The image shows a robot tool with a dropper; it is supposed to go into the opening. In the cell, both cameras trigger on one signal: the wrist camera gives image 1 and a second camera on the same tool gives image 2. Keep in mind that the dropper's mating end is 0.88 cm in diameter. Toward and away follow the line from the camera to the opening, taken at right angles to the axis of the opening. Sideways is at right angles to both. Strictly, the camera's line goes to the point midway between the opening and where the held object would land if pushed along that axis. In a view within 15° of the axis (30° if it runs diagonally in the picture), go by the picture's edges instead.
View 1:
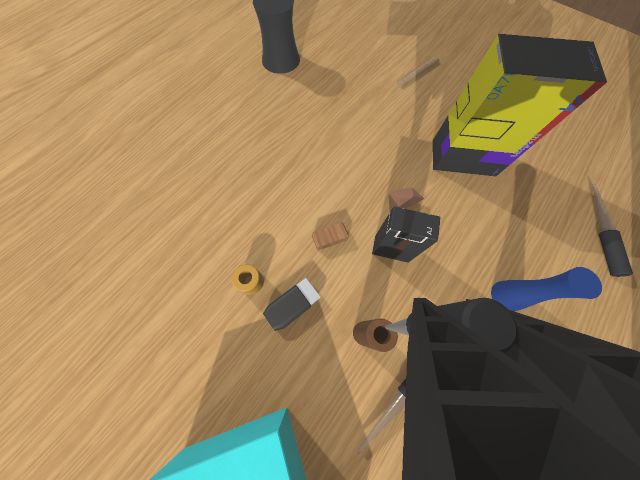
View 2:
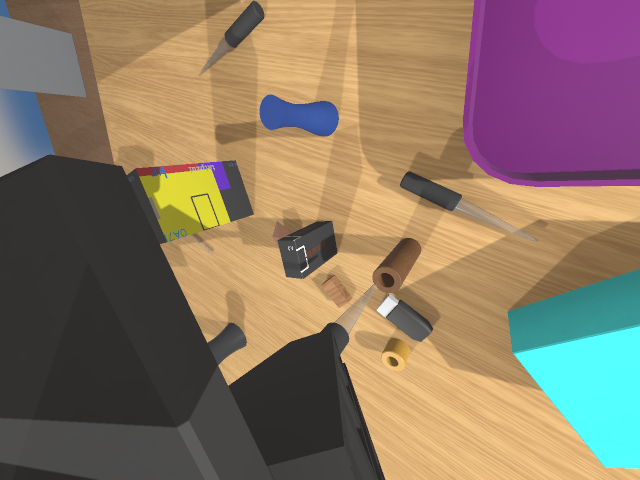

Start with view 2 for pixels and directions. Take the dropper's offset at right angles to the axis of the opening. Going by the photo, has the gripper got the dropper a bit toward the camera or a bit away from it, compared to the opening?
A bit away from the camera, 2 mm.
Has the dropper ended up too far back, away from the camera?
Yes
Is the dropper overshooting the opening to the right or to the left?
left
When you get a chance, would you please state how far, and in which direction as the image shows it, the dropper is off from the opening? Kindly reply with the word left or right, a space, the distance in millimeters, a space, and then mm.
left 3 mm
